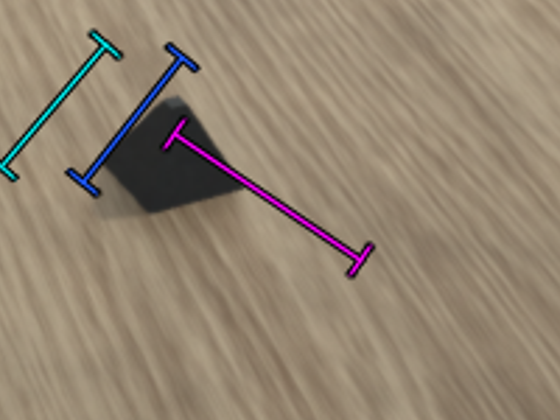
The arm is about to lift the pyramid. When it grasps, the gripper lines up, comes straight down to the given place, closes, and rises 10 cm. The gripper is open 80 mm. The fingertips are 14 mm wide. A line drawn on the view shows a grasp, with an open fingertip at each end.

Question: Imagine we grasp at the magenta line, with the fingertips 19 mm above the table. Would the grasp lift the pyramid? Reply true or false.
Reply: false
